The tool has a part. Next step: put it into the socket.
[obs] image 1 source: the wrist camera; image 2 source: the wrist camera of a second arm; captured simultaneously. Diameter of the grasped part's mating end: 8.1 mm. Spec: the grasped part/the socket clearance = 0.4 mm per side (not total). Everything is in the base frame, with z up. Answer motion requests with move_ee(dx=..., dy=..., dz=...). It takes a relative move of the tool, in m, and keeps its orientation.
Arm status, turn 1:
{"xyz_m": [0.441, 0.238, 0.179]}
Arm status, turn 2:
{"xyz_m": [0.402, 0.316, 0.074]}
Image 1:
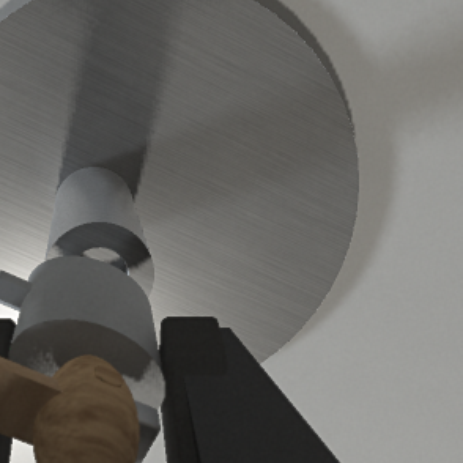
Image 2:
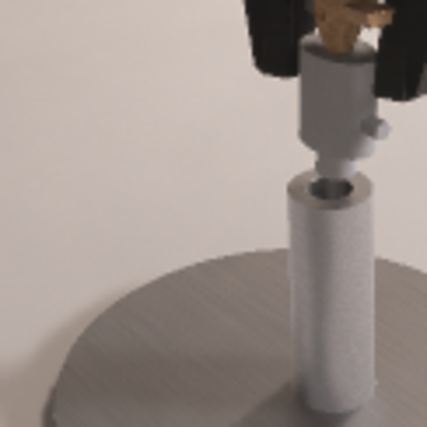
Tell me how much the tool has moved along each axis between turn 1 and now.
[-0.039, 0.078, -0.105]

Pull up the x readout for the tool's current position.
0.402

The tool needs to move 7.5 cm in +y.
move_ee(dx=0.000, dy=0.075, dz=0.000)
